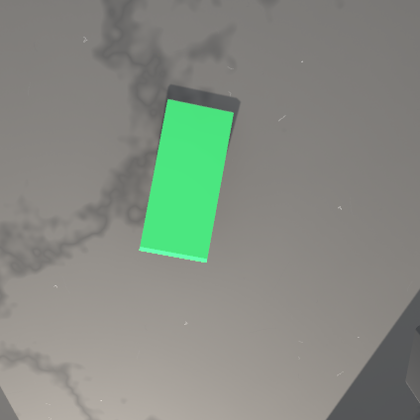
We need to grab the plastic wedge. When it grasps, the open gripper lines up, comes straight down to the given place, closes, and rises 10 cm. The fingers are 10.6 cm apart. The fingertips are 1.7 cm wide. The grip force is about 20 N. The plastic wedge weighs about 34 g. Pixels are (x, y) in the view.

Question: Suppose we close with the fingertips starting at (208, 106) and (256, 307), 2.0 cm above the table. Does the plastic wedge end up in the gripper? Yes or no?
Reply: No
